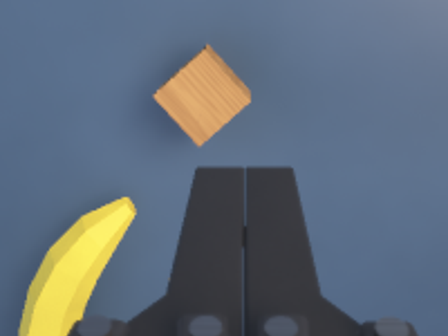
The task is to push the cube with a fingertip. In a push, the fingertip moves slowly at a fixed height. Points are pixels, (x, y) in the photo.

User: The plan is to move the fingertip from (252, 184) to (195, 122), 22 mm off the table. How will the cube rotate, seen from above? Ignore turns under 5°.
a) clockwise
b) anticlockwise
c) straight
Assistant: a
